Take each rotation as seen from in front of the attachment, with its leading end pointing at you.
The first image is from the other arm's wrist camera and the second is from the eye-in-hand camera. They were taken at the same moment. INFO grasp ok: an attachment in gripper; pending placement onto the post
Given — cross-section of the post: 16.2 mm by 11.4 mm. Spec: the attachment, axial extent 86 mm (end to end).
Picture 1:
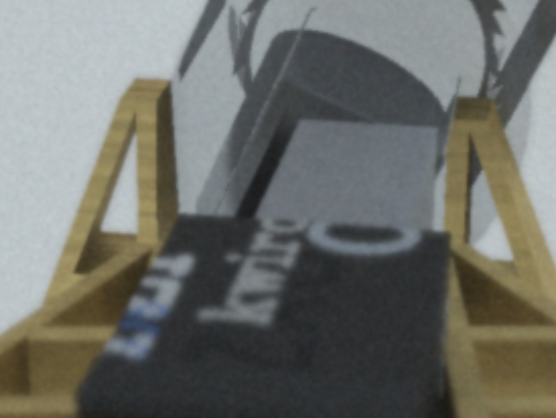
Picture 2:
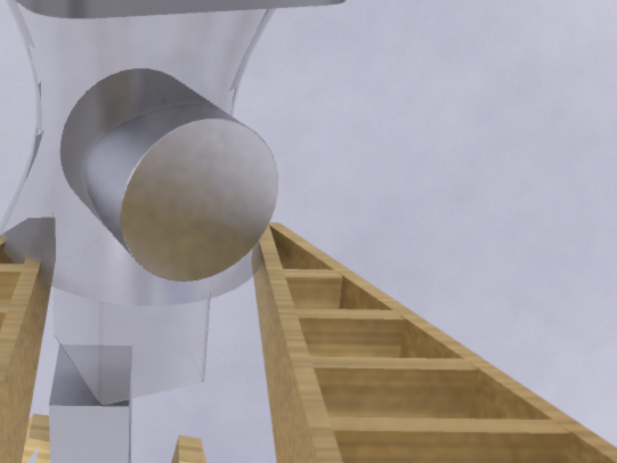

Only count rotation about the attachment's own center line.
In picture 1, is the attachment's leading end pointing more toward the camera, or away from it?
toward

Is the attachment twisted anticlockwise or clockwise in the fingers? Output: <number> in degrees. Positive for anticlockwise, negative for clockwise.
-24.2
